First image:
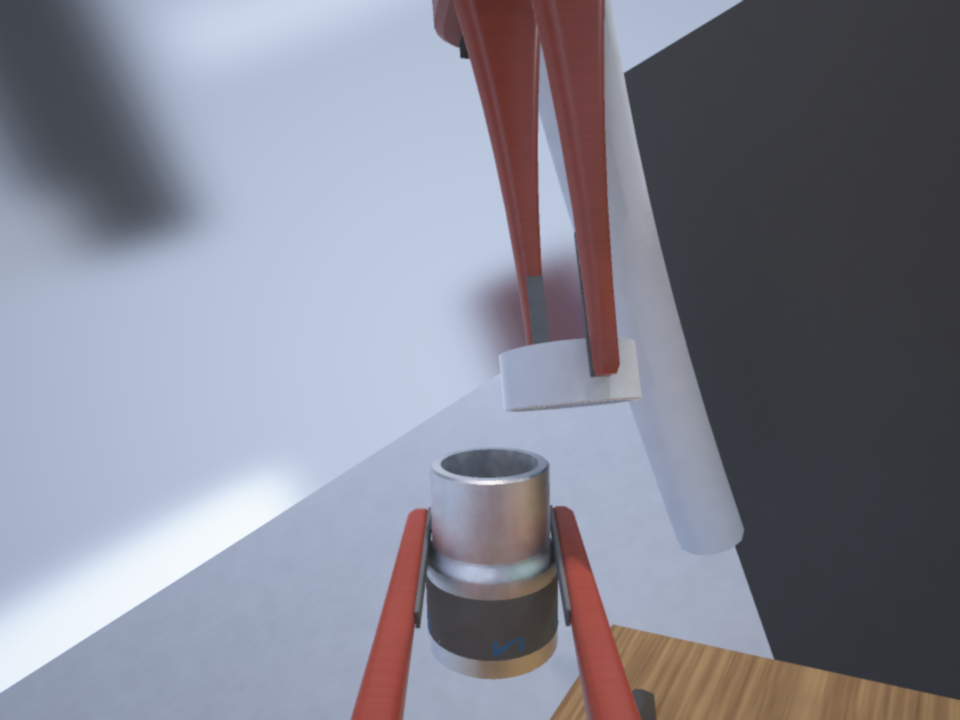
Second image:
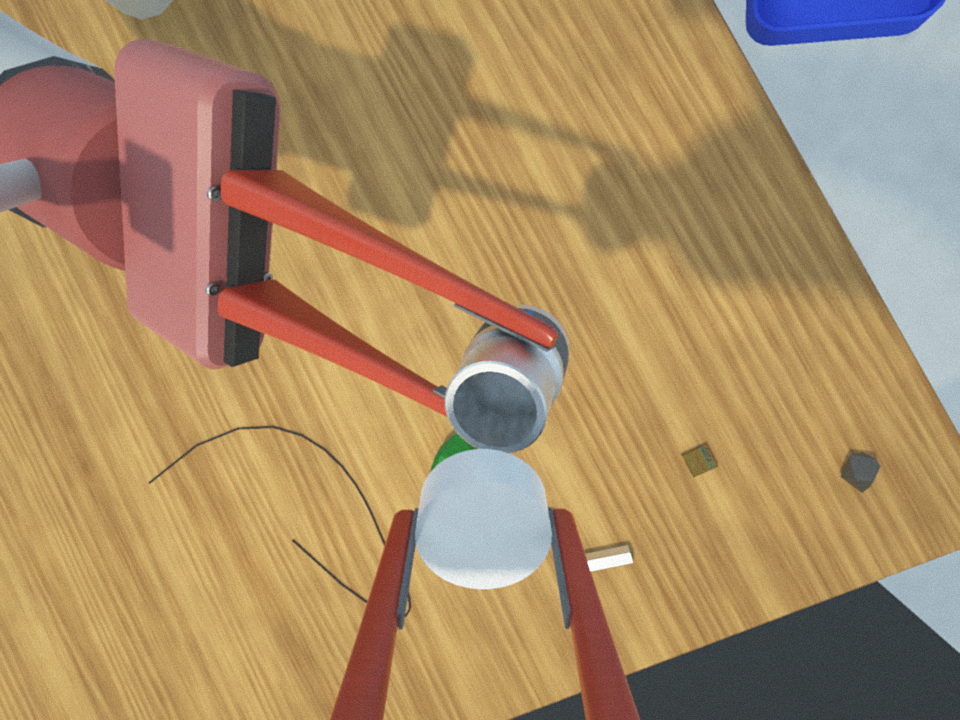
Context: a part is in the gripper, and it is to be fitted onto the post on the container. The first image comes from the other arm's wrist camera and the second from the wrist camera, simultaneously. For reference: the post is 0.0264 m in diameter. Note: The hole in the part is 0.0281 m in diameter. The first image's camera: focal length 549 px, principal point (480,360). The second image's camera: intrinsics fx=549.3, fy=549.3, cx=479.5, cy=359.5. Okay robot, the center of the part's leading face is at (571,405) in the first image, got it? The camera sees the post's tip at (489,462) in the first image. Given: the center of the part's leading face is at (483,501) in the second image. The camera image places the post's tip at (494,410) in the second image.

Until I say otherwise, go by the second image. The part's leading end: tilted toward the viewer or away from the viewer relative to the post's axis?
away

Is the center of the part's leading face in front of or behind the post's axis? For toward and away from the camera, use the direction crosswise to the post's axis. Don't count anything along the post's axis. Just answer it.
behind
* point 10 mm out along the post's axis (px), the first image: (488,417)
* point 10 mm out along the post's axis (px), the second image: (484,430)
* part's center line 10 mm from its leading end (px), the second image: (483,529)
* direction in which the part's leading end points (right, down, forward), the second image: [0.00, -0.40, 0.92]
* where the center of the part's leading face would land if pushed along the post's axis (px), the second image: (493,474)
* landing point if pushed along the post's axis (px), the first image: (572,454)

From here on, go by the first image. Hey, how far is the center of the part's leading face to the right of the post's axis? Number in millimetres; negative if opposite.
18.5

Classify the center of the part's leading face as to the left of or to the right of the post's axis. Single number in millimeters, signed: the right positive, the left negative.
18.5
